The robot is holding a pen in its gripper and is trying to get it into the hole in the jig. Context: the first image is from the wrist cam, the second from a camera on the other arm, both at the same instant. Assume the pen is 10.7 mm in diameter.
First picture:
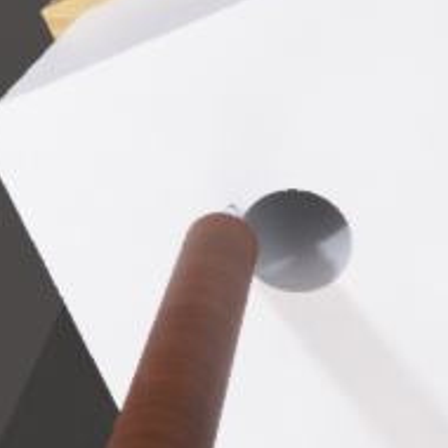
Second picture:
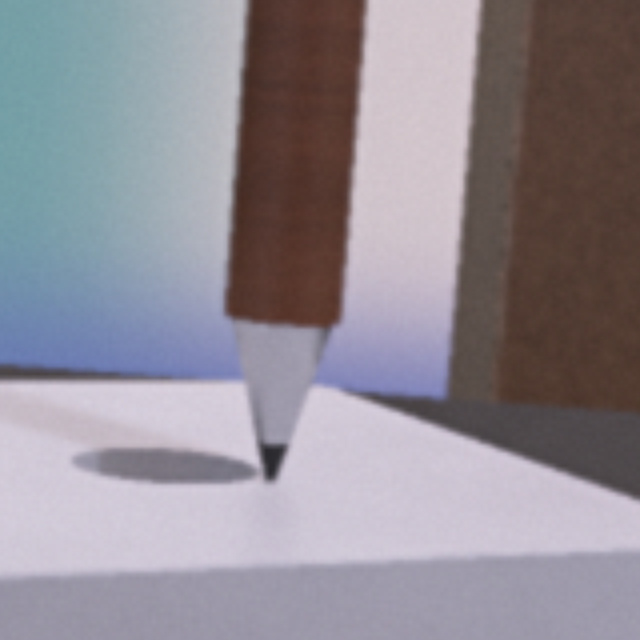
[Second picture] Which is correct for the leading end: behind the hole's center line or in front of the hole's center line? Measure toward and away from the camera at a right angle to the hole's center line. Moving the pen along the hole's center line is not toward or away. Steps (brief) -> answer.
The second picture: leading end at [270, 481], hole at [165, 465]
The first picture: leading end at [232, 207], hole at [294, 241]
Let g be the gap along the axis, d the offset away from the second picture's camera, and s the offset to the right in the second picture
s ≈ 9.5 mm
In the second picture it looks -0.8 mm out along the axis: 0.98 g + 0.19 d = -0.8
In the first picture it looks -3.5 mm out along the axis: 0.41 g + 0.91 d + 0.1 s = -3.5
Solving: g = 0.1 mm, d = -5.0 mm
Final answer: in front
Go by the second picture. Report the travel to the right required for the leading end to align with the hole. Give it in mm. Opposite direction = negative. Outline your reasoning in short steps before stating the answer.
Leading end at [270, 481], hole at [165, 465]
Gap along the axis ≈ 0.1 mm
Pushed straight in, it lands at [270, 483]
Its miss has a component of 105.3 px to the right
Scale that way ≈ 11.04 px/mm
Offset = 105.3 / 11.04 = 9.5 mm
Final answer: -9.5
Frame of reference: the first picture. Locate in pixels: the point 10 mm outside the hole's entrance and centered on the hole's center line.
[289, 269]
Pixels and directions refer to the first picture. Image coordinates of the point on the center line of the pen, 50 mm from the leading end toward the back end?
[185, 367]
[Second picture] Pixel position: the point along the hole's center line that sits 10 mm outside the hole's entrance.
[173, 358]
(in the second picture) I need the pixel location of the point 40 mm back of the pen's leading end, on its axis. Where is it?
[304, 36]
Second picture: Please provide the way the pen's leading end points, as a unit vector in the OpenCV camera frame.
[-0.09, 0.99, 0.15]
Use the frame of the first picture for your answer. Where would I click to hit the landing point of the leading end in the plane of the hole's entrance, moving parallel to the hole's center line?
[232, 207]
